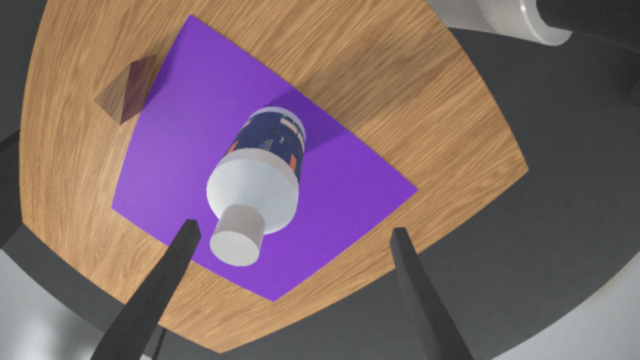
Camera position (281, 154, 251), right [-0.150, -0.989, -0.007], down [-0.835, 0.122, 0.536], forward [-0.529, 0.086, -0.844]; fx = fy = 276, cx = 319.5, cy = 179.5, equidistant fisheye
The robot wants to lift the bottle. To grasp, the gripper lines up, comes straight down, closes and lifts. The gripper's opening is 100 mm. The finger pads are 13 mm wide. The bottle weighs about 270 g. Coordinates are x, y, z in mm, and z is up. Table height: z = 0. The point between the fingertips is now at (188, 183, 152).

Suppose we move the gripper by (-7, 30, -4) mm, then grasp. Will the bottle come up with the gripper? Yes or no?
Yes
